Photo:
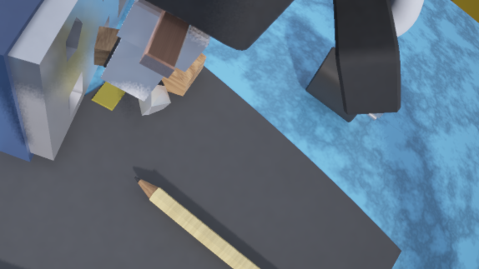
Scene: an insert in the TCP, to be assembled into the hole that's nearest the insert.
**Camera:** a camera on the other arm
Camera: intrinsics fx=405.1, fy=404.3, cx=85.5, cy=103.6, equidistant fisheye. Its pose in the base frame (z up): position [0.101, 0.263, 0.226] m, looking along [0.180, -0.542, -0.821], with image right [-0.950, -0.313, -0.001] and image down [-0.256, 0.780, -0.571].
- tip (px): (97, 44)
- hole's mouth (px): (73, 38)
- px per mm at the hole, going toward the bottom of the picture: 1.9
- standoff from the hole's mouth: 12 mm
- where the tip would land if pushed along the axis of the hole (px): (76, 38)
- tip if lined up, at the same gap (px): (95, 44)
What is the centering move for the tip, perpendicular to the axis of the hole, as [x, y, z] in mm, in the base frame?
[0.1, 3.2, 3.1]
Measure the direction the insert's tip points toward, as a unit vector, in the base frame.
[1.00, 0.09, 0.00]
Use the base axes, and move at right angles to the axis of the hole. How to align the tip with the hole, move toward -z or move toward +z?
+z
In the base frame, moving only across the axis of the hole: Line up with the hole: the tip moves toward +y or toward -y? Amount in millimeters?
3 mm +y
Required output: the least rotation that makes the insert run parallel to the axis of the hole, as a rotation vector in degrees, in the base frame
[0, 0, -8]
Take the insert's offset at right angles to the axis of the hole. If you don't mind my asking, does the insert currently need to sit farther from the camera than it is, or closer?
closer
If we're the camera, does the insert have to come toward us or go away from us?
toward us
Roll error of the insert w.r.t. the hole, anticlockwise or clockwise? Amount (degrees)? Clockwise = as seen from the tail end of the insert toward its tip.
1 deg anticlockwise
